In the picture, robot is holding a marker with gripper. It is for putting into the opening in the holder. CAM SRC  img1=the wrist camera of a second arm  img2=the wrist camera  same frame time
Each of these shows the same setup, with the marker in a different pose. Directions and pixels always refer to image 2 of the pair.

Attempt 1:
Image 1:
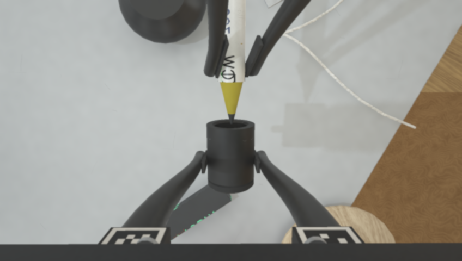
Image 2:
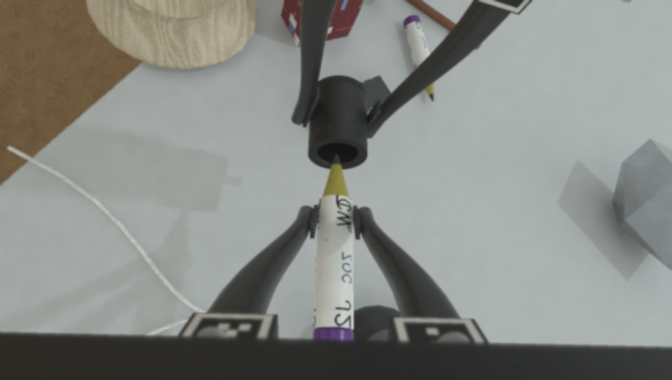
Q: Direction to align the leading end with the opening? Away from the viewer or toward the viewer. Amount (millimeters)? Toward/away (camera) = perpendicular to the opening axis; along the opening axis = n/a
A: 0.2 mm away
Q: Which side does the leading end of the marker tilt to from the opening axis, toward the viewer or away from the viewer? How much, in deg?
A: 0°
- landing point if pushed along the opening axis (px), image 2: (336, 155)

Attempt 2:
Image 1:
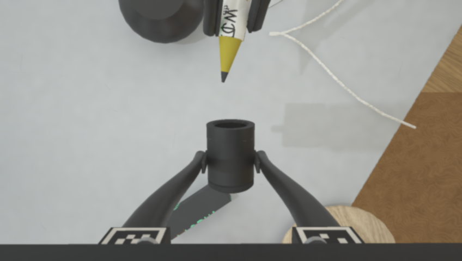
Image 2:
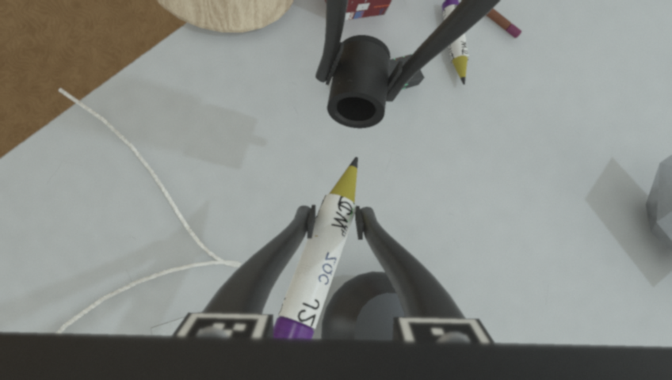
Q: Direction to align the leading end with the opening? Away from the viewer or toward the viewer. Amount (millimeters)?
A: 3.7 mm toward
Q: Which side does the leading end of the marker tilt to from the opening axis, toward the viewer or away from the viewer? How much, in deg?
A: 1° toward
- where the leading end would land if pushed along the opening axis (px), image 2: (362, 116)

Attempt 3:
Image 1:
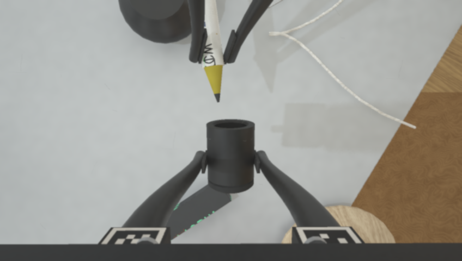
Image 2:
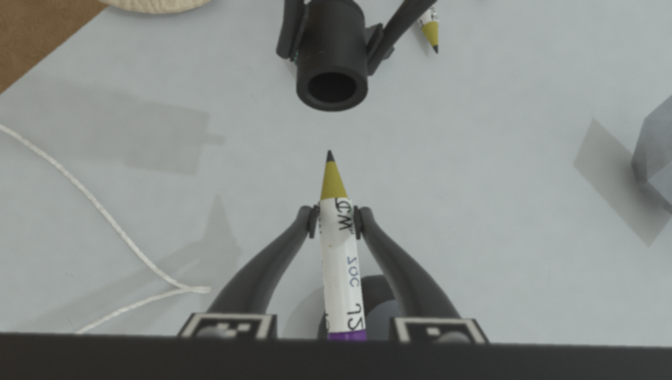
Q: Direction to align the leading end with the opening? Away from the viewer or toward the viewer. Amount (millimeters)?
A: 32.6 mm toward
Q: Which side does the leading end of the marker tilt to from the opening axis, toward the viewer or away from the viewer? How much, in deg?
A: 9° toward
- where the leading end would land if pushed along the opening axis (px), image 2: (329, 135)

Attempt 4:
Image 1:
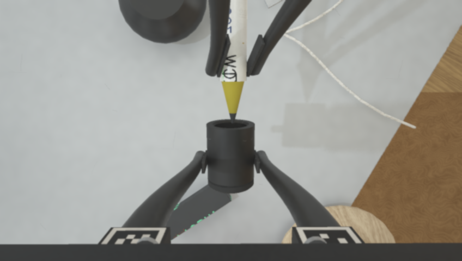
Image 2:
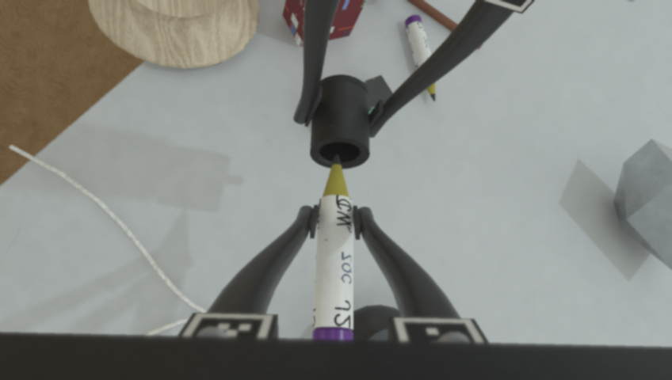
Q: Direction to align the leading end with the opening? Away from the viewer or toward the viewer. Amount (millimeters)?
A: 0.0 mm
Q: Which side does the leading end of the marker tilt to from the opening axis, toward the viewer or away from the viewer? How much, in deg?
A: 0°
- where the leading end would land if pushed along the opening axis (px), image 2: (336, 154)

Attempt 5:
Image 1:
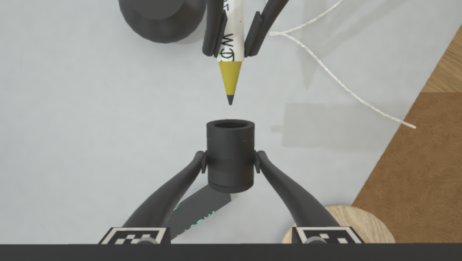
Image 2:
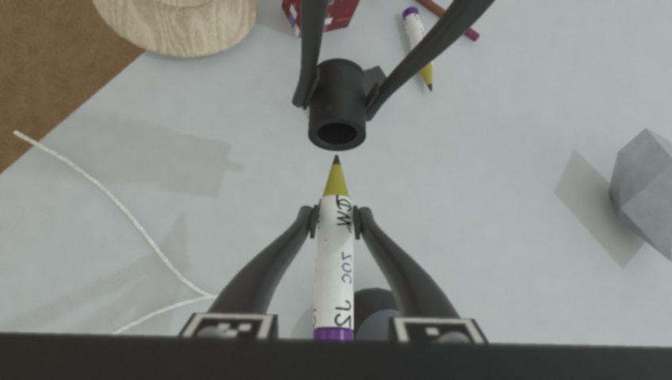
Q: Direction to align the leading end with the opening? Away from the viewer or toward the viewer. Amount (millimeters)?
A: 0.0 mm
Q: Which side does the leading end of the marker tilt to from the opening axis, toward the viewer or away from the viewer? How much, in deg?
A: 0°
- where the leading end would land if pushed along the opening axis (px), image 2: (337, 135)
